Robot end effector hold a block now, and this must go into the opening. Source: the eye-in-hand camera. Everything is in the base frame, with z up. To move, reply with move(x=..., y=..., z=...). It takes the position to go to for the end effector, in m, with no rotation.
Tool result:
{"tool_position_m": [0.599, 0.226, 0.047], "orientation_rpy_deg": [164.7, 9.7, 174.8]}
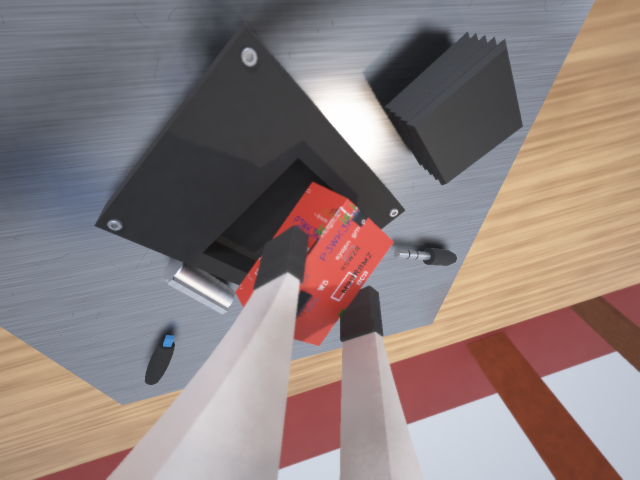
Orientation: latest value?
[164.7, 9.7, 174.8]

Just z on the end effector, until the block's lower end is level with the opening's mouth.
move(x=0.599, y=0.226, z=0.033)
